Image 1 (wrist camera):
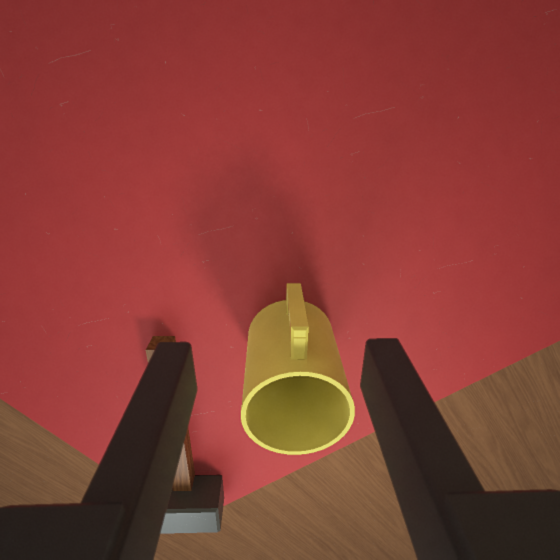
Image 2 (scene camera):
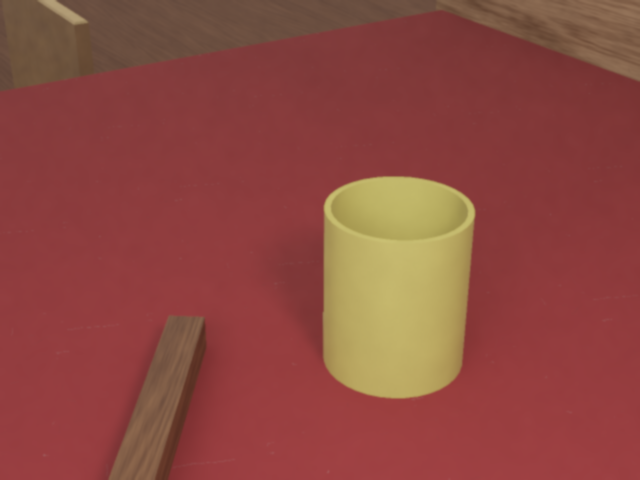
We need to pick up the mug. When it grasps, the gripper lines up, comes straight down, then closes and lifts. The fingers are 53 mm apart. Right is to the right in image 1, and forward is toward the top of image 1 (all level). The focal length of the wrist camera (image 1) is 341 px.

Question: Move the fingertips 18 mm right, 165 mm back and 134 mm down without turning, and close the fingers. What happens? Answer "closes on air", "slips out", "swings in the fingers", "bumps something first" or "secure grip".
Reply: bumps something first

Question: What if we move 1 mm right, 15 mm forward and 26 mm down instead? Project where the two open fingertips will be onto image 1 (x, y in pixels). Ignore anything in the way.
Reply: (206, 286) and (351, 284)

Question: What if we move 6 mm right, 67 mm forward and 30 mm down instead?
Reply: (211, 130) and (381, 130)
